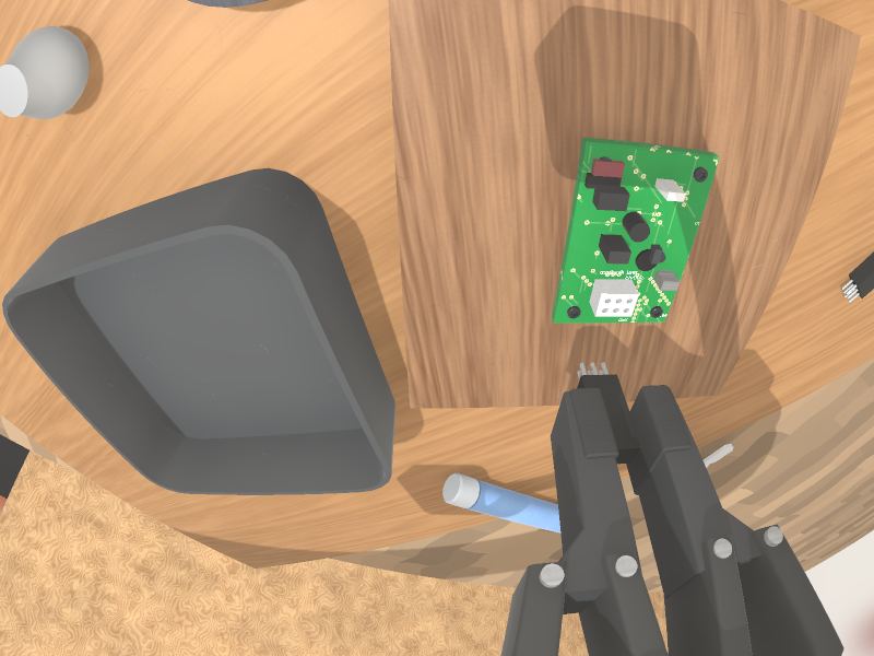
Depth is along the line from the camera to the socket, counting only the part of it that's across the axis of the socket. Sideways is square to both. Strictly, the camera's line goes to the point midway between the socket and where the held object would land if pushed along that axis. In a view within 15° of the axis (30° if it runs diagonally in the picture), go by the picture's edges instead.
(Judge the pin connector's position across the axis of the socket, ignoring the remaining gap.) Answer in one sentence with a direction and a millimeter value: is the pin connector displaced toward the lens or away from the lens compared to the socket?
It is displaced 15.4 mm away from the lens.
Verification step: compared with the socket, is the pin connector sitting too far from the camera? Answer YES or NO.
YES
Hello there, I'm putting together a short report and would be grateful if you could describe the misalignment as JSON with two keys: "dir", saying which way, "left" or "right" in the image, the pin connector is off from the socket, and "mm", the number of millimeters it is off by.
{"dir": "left", "mm": 14.2}
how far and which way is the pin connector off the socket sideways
14.2 mm left
